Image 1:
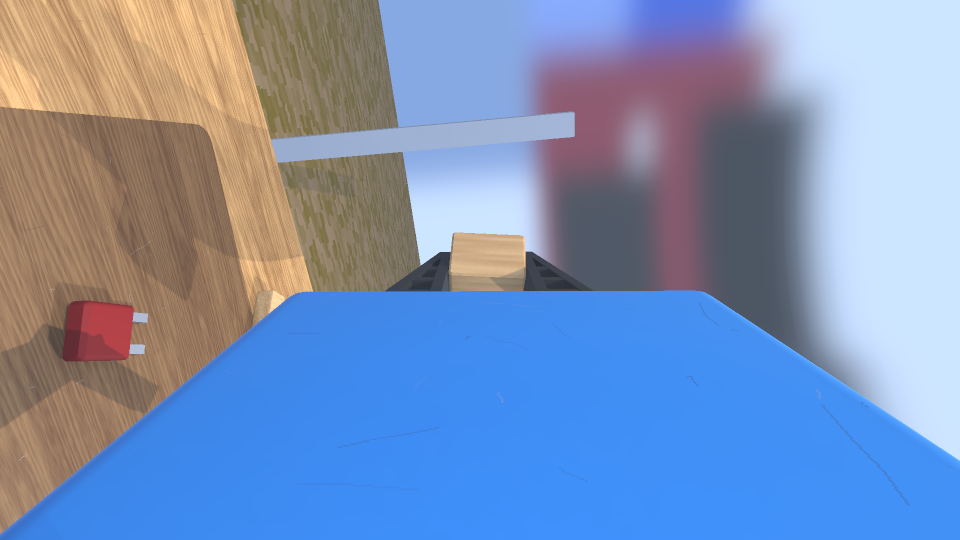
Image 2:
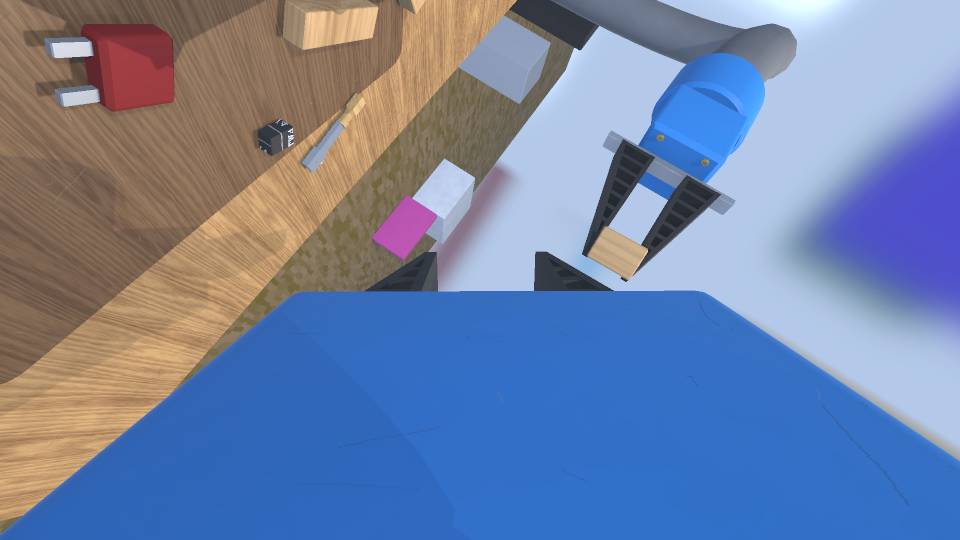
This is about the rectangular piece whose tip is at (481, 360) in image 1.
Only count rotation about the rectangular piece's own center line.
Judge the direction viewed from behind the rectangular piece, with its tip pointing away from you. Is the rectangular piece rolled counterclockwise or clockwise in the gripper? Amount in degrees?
Clockwise, 2°
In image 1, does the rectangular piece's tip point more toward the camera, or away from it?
Away
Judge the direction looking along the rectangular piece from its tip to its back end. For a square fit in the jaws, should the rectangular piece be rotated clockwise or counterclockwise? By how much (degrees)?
Clockwise, 2°
